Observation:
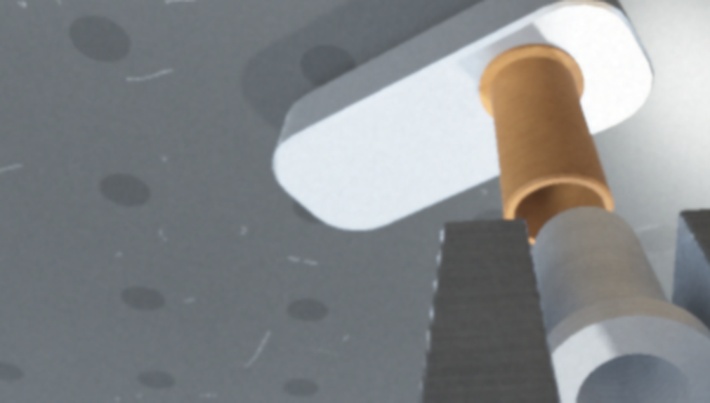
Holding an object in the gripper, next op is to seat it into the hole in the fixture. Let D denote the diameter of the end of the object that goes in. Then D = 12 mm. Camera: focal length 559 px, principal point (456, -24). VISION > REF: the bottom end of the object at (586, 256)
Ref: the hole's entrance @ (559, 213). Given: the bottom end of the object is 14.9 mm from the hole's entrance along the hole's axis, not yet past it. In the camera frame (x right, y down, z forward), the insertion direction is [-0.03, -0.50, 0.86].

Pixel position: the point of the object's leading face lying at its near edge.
(574, 208)
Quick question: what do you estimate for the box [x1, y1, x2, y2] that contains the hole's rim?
[513, 182, 605, 242]
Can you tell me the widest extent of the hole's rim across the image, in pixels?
93 px
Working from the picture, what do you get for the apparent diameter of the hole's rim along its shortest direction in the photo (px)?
59 px
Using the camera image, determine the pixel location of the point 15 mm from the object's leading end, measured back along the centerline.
(624, 374)
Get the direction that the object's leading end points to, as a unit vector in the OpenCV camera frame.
[0.01, -0.17, 0.99]
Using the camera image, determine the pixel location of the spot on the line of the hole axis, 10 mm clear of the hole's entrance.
(573, 281)
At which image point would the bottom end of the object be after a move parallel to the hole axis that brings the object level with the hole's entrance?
(560, 152)
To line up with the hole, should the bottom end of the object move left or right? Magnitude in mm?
Left, 2.1 mm
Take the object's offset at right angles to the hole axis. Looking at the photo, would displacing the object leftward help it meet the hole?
Yes
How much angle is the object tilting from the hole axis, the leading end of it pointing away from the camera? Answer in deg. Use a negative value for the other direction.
20
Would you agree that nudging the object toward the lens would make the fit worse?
Yes
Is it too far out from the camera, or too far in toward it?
Too far in toward the camera, 12.5 mm.
